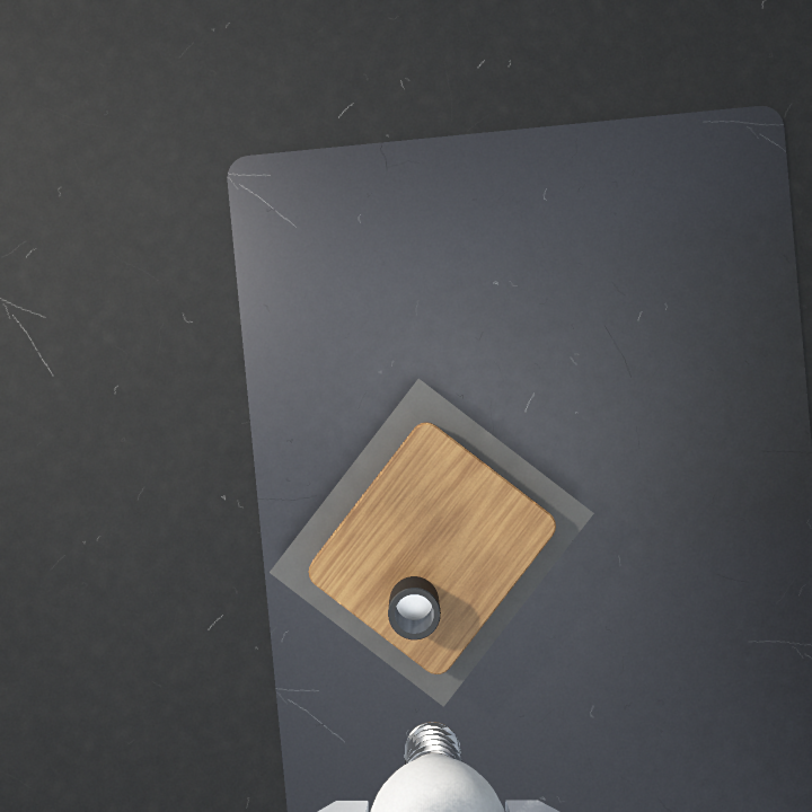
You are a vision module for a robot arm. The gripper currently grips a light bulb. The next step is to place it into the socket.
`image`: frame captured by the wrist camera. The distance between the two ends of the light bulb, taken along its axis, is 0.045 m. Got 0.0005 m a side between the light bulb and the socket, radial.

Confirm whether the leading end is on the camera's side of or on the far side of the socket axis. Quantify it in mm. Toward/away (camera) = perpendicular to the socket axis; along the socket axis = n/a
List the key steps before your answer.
Leading end at [432, 747], socket at [414, 614]
Gap along the axis ≈ 81.4 mm
Pushed straight in, it lands at [425, 624]
Its miss has a component of 10.4 px away from the camera
Scale that way ≈ 2.59 px/mm
Offset = 10.4 / 2.59 = 4.0 mm
Final answer: 4.0 mm to the far side

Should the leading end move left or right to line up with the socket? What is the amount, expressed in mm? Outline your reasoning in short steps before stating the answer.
Leading end at [432, 747], socket at [414, 614]
Gap along the axis ≈ 81.4 mm
Pushed straight in, it lands at [425, 624]
Its miss has a component of 10.3 px right
Scale that way ≈ 2.6 px/mm
Offset = 10.3 / 2.6 = 4.0 mm
Final answer: 4.0 mm left

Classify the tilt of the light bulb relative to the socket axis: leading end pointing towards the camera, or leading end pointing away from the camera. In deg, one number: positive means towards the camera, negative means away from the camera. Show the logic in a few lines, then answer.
If it were straight, the light bulb would be seen about 30° from end-on
It's seen about 30° from end-on
Its back end leans 30 - 30 = 0°
Final answer: 0

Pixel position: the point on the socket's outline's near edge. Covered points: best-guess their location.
[413, 594]

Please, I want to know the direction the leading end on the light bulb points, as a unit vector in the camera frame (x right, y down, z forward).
[0.01, -0.01, 1.00]

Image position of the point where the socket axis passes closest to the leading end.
[415, 732]

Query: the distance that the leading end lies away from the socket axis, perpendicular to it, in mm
5.6
